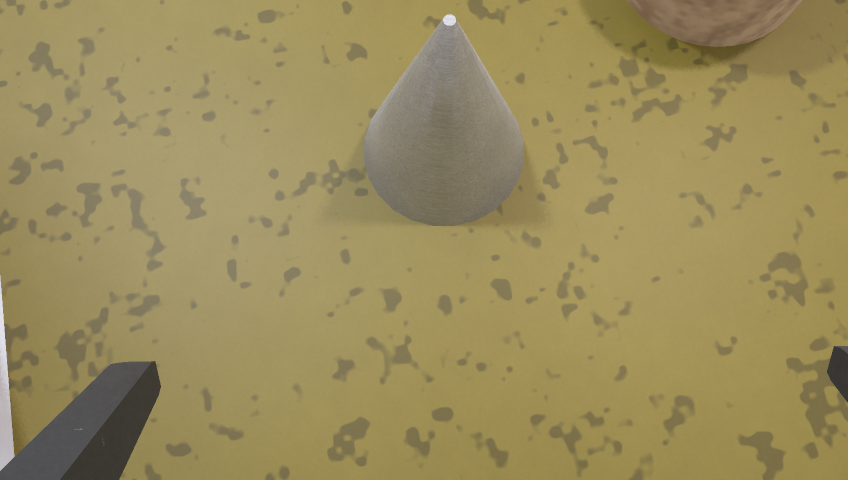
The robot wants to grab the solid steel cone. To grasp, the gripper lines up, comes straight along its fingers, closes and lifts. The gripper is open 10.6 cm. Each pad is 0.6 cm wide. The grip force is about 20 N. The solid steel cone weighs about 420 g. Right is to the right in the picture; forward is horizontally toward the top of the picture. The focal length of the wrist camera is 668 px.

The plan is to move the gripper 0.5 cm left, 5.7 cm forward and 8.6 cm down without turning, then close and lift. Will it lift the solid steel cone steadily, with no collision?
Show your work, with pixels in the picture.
Open fingertips: (274, 203) and (622, 195)
Their height above the table: 0.9 cm
Way in: clear.
The fingers overlap it by 0.5 cm from their tips.
They meet a corner or a slope.
That's too steep for friction to hold.
Answer: No.
